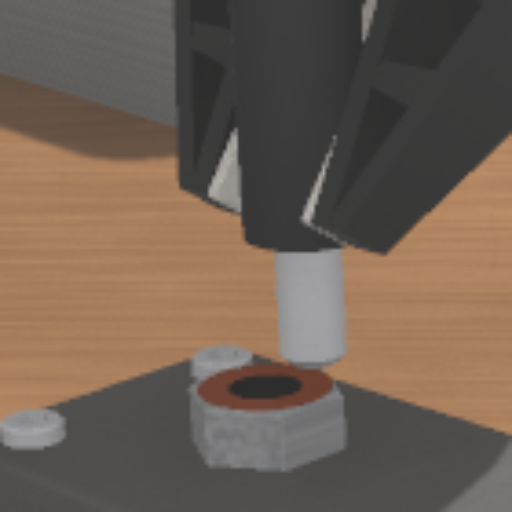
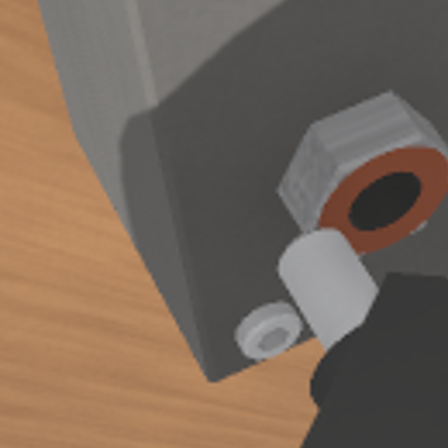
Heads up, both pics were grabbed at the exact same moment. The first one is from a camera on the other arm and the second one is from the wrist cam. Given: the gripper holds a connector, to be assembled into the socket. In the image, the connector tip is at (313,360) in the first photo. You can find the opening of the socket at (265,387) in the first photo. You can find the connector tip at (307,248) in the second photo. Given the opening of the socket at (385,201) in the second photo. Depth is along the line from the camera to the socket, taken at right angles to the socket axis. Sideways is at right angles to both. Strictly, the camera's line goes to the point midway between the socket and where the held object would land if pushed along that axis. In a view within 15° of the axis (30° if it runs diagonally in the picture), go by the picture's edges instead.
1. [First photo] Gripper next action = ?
Shift the connector 4 mm left and 5 mm toward the camera. Then push it straight in.
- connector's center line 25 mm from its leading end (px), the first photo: (298,65)
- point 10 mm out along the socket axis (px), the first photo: (258,269)
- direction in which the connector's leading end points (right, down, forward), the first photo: [0.07, 0.95, 0.29]
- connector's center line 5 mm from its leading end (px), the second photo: (338,297)
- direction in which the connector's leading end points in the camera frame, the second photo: [-0.45, -0.67, 0.58]
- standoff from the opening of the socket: 0 mm
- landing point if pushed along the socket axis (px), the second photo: (306,246)
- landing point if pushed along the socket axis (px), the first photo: (313,362)
